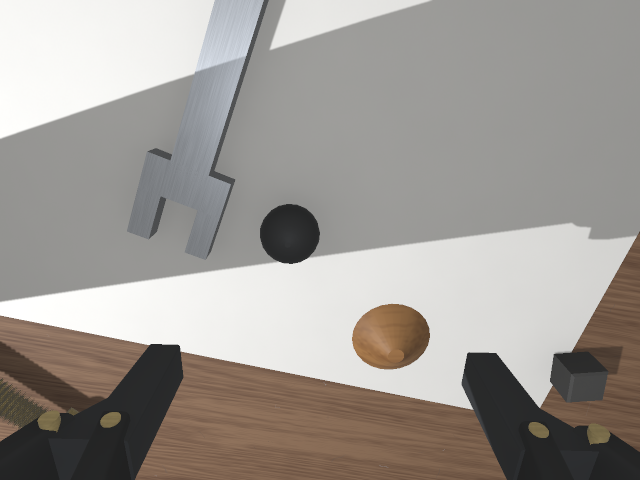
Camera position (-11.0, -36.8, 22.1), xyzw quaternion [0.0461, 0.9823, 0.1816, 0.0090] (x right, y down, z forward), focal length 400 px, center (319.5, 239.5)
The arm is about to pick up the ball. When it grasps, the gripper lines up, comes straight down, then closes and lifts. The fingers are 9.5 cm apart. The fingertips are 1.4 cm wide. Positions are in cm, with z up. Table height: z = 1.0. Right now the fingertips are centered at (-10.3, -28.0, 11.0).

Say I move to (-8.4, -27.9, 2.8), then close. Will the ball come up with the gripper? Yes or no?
No

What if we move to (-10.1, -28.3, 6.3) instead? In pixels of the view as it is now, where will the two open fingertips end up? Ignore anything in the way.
(211, 289) and (424, 295)

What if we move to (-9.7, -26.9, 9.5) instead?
(187, 361) and (434, 367)

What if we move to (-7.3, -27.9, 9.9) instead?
(113, 351) and (373, 358)

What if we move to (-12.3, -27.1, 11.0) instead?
(245, 380) and (521, 387)

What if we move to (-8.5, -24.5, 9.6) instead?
(169, 414) and (404, 420)

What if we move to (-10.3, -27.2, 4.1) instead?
(230, 288) and (417, 293)

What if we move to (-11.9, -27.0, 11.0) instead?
(236, 381) and (511, 388)
